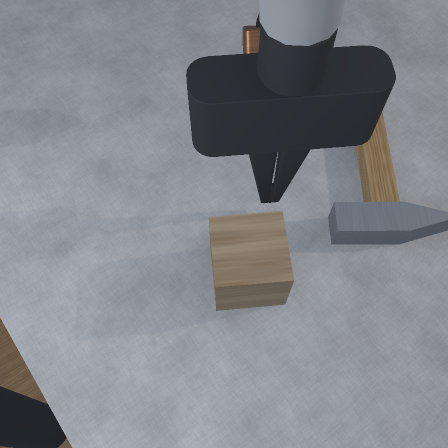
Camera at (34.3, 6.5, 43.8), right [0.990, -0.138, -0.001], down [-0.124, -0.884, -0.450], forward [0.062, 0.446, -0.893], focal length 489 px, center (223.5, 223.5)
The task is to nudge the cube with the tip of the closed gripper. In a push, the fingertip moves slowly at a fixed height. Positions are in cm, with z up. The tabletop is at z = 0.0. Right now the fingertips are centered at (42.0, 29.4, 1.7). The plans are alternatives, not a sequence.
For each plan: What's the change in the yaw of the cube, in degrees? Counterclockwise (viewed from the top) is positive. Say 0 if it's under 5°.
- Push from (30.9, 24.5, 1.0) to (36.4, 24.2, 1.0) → -15
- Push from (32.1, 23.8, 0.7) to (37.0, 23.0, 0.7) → 0
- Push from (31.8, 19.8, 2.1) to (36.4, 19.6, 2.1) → 24
